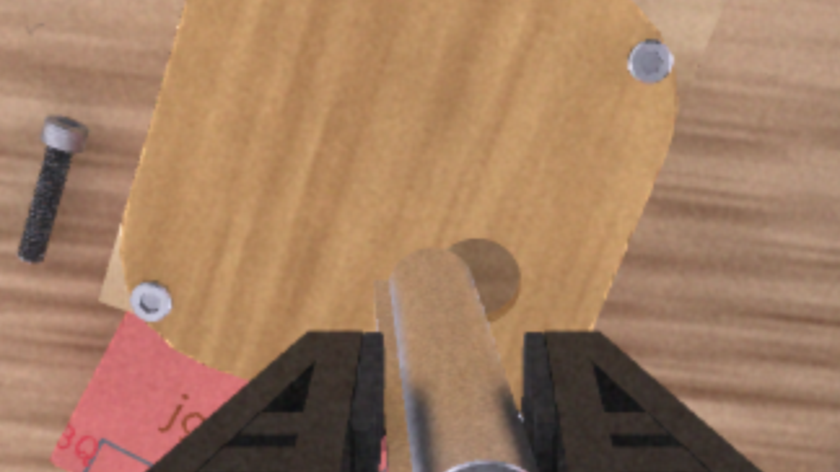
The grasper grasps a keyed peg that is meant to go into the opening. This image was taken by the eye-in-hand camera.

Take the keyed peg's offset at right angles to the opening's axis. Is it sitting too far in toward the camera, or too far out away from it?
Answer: Too far in toward the camera
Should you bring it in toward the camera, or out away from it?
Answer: Out away from it
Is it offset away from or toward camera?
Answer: Toward
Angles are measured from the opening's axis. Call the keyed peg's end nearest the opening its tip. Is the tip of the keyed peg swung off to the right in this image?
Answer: No.
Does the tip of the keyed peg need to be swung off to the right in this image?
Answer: Yes.
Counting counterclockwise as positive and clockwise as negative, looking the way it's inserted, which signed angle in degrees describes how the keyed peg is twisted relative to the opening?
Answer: 20°
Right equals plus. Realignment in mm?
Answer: 5 mm
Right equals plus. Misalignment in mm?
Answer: -5 mm
